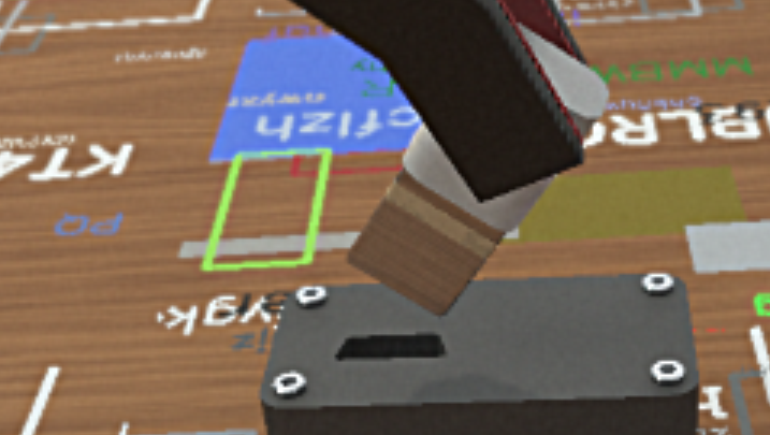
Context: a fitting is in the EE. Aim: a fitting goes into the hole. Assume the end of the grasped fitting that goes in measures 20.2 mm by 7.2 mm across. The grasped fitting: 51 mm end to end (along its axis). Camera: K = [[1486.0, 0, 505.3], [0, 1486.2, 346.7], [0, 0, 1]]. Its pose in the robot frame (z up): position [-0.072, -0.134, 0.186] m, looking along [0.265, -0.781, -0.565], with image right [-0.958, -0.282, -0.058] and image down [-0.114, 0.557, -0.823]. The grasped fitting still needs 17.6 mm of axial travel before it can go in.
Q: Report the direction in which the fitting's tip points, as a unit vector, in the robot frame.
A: [0.56, -0.01, -0.83]

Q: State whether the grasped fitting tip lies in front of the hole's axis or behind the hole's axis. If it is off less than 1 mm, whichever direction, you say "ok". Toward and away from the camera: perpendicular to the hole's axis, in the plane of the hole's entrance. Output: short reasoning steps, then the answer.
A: Tip at (398, 278), hole at (391, 346)
Gap along the axis ≈ 17.6 mm
Pushed straight in, it lands at (408, 361)
Its miss has a component of 16.5 px toward the viewer
Scale that way ≈ 3.09 px/mm
Offset = 16.5 / 3.09 = 5.3 mm
So: in front

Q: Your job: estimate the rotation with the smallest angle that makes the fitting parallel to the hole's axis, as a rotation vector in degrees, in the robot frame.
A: [0, 34, 0]

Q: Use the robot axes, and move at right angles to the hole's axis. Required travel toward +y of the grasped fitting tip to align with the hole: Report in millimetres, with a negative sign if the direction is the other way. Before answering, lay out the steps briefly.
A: Move to the right ≈ -2.6 mm, along [-0.92, -0.40, 0.00]
Move away from the viewer ≈ 5.3 mm, along [0.40, -0.92, 0.00]
y: -2.6 × -0.4 + 5.3 × -0.92 = -3.8 mm
So: -3.8

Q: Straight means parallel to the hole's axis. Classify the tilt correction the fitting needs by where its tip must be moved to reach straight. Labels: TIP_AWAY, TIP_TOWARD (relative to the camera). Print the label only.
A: TIP_TOWARD

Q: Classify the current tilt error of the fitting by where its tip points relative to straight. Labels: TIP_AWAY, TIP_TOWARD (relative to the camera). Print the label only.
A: TIP_AWAY

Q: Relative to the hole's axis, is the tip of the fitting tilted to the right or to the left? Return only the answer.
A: left

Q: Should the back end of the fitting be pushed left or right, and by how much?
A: Left, 31°

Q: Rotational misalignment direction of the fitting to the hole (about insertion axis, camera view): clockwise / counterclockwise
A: clockwise

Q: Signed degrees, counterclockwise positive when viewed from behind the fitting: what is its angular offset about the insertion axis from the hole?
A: -10

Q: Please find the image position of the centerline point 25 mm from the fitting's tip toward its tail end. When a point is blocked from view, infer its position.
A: (466, 181)

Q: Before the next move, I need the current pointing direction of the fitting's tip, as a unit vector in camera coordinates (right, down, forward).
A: [-0.49, 0.61, 0.62]

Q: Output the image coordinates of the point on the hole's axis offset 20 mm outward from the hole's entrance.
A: (380, 253)

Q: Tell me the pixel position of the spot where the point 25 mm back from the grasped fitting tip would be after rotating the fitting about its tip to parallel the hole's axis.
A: (383, 149)
